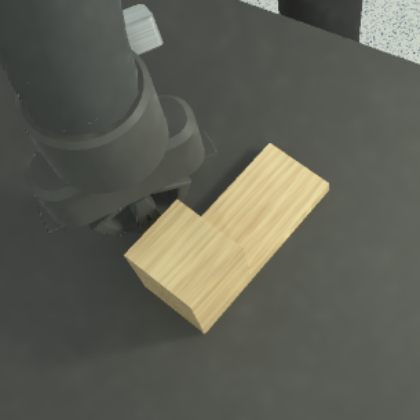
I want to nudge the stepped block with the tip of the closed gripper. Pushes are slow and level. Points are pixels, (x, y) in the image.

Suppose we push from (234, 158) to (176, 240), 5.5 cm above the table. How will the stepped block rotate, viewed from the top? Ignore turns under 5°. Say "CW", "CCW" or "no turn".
CCW
